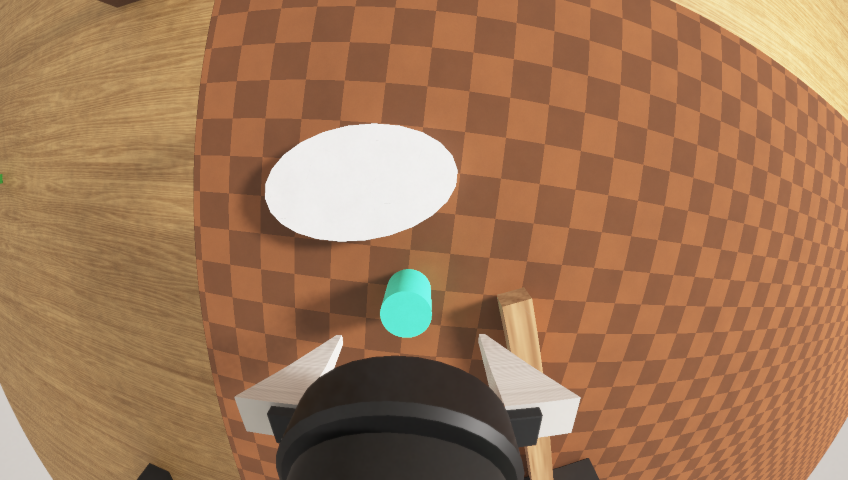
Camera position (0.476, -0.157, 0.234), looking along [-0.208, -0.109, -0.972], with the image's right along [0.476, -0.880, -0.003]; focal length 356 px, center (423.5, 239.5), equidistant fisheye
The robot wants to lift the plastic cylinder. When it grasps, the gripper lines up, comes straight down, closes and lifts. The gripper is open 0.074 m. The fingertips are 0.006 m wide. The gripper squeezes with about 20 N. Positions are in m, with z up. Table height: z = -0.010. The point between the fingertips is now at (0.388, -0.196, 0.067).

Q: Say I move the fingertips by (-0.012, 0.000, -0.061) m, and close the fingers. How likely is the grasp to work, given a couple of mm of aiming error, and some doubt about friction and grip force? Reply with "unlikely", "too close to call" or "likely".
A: too close to call

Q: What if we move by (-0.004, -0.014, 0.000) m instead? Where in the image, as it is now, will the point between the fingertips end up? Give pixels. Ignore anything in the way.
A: (428, 355)
